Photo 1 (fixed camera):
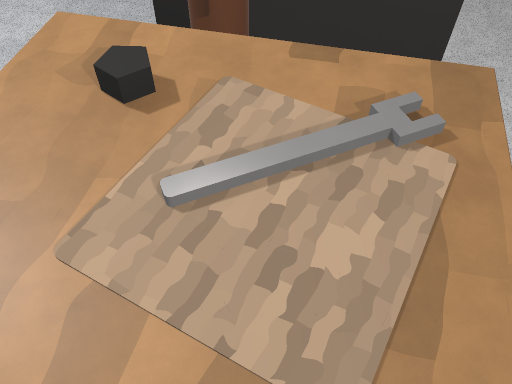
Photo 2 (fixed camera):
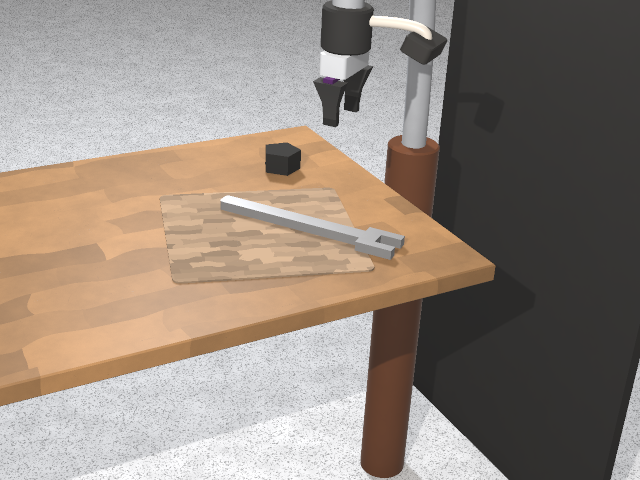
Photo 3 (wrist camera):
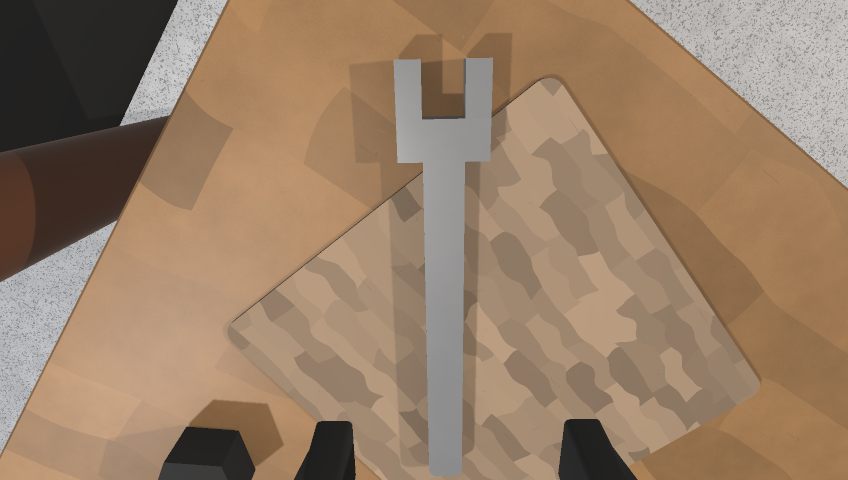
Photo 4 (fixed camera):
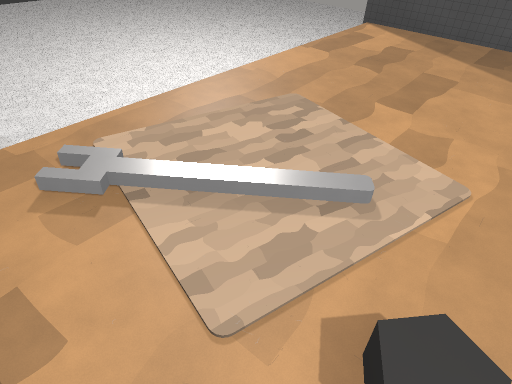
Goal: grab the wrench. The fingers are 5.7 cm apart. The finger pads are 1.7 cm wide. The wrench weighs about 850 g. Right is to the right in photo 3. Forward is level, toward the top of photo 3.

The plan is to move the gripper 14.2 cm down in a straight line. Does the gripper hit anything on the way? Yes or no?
No
